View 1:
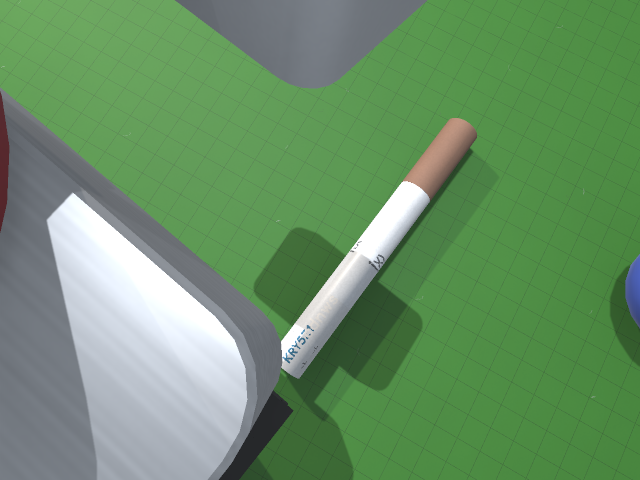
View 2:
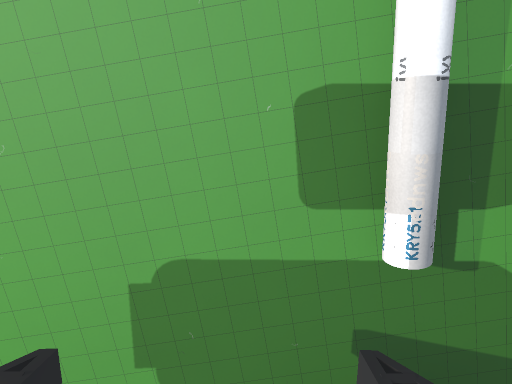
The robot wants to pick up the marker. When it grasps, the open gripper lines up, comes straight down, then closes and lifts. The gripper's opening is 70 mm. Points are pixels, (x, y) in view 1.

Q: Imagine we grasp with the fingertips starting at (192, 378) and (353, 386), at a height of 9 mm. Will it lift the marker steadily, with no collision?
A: No
